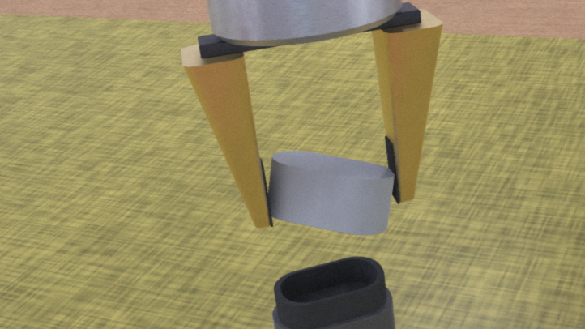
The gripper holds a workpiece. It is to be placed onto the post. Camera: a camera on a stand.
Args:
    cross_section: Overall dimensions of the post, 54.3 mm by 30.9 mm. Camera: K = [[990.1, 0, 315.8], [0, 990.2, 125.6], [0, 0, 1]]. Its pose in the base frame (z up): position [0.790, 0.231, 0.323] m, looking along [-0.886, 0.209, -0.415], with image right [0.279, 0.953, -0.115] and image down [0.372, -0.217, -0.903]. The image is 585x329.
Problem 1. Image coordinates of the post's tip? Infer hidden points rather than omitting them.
(328, 280)
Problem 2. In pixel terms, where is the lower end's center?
(326, 218)
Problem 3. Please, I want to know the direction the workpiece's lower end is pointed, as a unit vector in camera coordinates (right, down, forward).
[-0.11, 0.97, 0.20]
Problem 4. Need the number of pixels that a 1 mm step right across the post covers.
2.1
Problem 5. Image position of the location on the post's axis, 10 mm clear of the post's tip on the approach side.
(326, 262)
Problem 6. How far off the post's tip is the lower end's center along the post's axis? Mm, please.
36.0 mm
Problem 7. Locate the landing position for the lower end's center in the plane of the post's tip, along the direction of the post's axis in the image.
(334, 283)
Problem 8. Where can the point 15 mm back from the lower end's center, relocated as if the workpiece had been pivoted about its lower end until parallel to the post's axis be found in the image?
(323, 190)
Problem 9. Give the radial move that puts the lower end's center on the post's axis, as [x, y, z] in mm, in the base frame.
[-3.6, -2.0, 0.0]
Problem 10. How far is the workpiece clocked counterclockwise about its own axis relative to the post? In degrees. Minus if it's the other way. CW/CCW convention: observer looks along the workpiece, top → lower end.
-32
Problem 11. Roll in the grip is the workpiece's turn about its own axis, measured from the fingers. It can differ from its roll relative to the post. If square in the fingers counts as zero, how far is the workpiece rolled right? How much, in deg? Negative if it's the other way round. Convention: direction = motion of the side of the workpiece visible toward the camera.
-24
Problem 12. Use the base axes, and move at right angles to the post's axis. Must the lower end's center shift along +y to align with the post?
No
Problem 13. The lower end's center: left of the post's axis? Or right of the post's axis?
Right
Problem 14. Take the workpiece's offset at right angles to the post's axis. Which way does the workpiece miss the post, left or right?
right
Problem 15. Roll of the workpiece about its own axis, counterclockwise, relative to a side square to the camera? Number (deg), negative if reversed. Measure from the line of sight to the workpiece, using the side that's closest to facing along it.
-14
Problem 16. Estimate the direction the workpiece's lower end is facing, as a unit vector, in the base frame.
[0.16, -0.28, -0.95]
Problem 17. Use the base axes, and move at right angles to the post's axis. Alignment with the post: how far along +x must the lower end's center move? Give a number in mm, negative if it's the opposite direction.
-3.6
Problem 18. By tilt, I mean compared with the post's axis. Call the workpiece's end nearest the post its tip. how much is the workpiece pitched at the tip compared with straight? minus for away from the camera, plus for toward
+13°
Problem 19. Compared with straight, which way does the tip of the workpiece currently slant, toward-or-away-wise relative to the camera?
Toward the camera
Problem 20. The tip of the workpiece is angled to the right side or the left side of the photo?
It is angled to the left side.
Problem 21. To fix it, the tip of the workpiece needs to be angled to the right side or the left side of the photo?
It needs to be angled to the right side.
